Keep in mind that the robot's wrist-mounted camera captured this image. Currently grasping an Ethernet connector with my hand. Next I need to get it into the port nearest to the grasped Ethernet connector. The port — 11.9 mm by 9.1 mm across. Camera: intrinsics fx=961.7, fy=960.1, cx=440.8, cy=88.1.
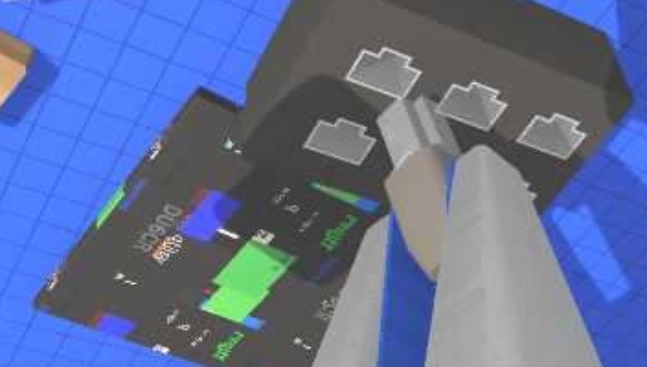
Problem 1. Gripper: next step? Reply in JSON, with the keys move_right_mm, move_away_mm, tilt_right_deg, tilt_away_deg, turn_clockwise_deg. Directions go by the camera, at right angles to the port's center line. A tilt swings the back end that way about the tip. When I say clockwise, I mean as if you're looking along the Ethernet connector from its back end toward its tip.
{"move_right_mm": -4.0, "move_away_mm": 0.4, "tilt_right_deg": -11, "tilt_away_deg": -7, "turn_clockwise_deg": -15}
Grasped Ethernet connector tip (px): (409, 117)
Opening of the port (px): (383, 75)
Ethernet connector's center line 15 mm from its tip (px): (434, 176)
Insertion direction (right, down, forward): [-0.11, -0.62, 0.78]
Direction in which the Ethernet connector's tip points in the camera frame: [-0.31, -0.67, 0.68]
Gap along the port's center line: 14.3 mm
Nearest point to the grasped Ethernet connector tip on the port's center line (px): (388, 121)
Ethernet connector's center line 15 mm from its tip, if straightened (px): (417, 173)
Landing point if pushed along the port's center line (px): (403, 71)
